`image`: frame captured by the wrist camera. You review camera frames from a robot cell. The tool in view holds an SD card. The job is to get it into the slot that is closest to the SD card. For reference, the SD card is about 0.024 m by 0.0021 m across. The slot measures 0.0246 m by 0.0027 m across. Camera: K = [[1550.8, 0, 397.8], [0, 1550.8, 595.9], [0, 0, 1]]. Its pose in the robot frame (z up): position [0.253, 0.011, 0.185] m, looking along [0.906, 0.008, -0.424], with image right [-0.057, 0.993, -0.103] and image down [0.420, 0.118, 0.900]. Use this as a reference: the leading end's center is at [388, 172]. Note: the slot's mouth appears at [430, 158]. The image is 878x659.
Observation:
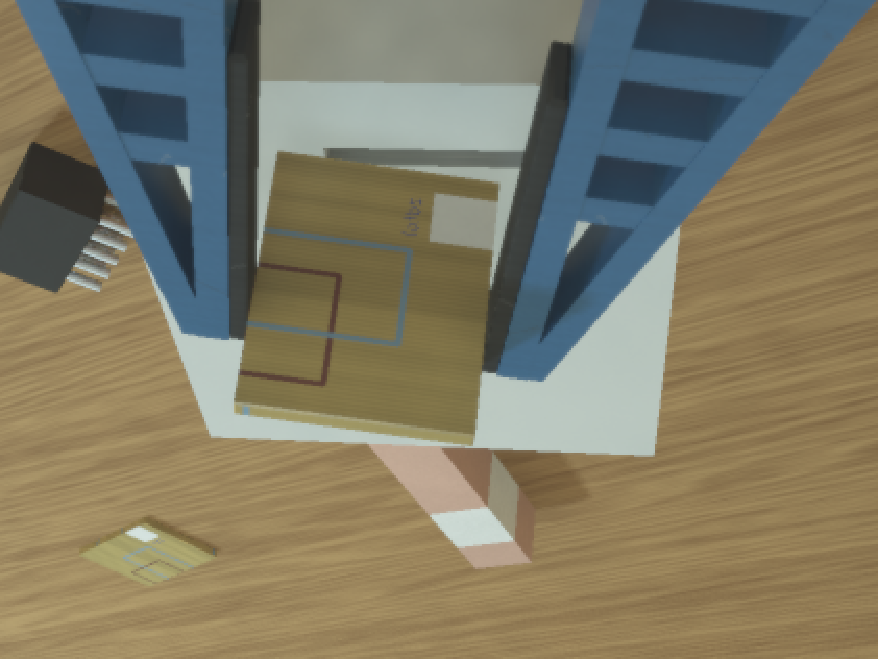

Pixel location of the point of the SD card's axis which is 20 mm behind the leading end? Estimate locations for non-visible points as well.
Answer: [367, 325]
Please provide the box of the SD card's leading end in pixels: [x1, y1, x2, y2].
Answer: [277, 149, 499, 194]
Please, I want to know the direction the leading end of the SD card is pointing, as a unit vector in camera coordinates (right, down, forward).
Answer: [0.10, -0.90, 0.42]
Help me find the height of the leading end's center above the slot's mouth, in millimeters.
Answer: 9
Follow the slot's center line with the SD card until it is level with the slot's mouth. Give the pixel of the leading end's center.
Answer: [397, 106]
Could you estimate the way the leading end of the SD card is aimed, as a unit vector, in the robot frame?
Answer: [0.00, 0.00, -1.00]
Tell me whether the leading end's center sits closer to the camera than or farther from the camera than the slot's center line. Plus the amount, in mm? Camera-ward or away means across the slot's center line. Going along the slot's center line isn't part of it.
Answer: 8 mm closer
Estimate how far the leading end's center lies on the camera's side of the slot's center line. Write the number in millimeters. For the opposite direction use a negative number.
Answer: 8
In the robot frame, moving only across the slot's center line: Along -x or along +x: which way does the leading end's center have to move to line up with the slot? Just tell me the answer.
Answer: +x
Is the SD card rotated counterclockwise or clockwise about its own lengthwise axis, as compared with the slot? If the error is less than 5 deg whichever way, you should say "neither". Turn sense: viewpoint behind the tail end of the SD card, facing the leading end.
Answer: Clockwise
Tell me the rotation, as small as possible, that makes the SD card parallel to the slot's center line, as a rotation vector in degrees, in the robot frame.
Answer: [0, 0, 0]
